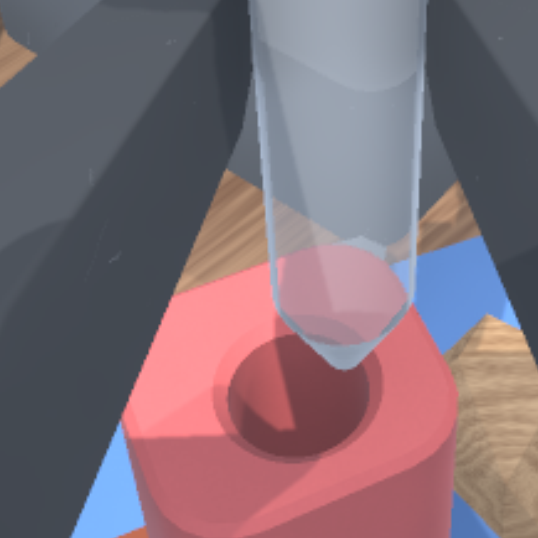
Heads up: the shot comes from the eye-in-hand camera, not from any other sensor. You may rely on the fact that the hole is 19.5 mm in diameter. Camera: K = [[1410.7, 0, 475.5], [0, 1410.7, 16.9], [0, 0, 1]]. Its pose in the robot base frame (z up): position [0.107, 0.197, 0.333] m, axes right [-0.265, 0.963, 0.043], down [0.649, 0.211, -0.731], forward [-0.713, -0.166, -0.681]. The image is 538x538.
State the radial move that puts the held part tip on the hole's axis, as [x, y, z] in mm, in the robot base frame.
[4.7, -5.1, 0.0]
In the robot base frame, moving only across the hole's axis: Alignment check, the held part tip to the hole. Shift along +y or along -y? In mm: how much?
-y, 5.1 mm
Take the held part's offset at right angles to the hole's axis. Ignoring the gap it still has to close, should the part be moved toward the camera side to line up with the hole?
Yes
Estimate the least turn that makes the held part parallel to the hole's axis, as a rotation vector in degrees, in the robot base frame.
[1, -1, 0]
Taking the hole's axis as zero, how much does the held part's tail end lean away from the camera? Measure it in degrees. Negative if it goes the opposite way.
-1
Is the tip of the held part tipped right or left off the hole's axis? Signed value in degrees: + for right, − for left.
-1
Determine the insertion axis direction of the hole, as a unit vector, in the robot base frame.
[0.00, 0.00, -1.00]
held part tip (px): (344, 355)
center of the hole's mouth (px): (298, 385)
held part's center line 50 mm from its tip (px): (340, 109)
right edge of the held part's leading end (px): (361, 353)
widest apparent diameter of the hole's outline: 144 px
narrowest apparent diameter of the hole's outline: 122 px
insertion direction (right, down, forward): [-0.04, 0.73, 0.68]
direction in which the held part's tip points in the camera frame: [-0.05, 0.72, 0.69]
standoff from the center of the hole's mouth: 2.8 mm
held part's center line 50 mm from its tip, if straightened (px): (335, 103)
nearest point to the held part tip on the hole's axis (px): (297, 374)
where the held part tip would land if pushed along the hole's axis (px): (345, 366)
